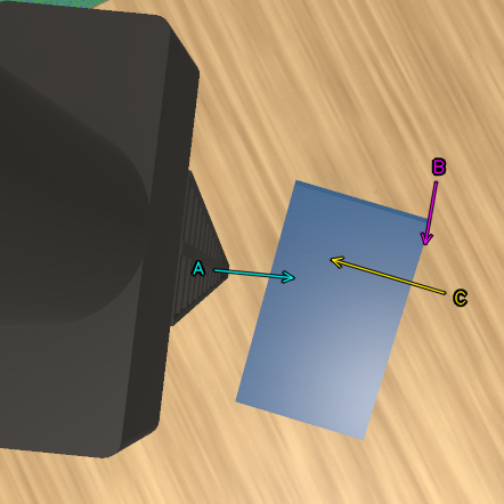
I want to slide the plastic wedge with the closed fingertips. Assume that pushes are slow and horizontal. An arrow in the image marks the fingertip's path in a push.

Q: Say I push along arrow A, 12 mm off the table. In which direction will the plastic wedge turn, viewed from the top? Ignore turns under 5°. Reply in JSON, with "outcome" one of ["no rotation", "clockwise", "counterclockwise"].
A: {"outcome": "no rotation"}
